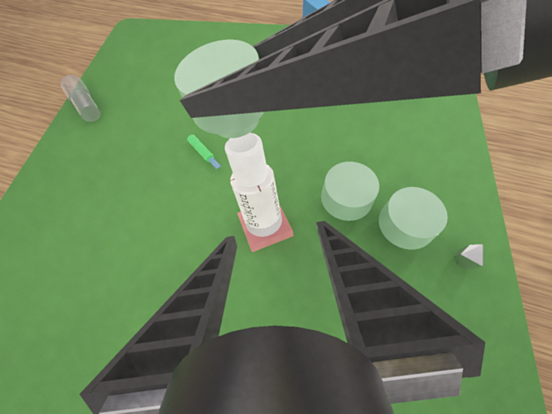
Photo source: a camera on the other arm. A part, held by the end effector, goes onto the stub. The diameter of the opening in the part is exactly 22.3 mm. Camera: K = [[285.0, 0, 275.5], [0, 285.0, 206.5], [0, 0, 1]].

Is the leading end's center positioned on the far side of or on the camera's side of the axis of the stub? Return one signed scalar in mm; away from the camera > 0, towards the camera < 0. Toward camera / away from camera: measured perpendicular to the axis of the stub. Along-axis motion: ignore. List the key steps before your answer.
Leading end at (236, 120), stub at (242, 141)
Gap along the axis ≈ 12.6 mm
Pushed straight on, it lands at (241, 139)
Its miss has a component of 2.6 px away from the camera
Scale that way ≈ 1.16 px/mm
Offset = 2.6 / 1.16 = 2.2 mm
=> 2.2

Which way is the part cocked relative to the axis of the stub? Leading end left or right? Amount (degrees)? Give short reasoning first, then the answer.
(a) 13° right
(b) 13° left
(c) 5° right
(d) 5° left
Leading end at (236, 120)
30 mm back along its center line: (216, 69)
If it were straight, that would be at (220, 62)
The difference has a component of 5.8 px left
At about 2.32 px/mm, that's 5.8 / 2.32 = 2.5 mm
Its back end leans asin(2.5 / 30) = 5° that way, so its leading end points right
=> c

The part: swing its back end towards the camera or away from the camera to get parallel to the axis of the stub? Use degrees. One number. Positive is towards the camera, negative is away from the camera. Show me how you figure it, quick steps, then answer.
Leading end at (236, 120)
30 mm back along its center line: (216, 69)
If it were straight, that would be at (220, 62)
The difference has a component of 4.3 px towards the camera
At about 1.1 px/mm, that's 4.3 / 1.1 = 3.9 mm
Its back end leans asin(3.9 / 30) = 7° that way, so its leading end points away from the camera
=> -7
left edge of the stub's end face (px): (227, 145)
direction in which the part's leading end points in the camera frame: [0.16, 0.47, 0.87]
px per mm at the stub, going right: 1.8
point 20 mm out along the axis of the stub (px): (233, 110)
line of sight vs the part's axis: 48°
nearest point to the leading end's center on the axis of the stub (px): (237, 122)
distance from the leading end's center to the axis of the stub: 2.2 mm
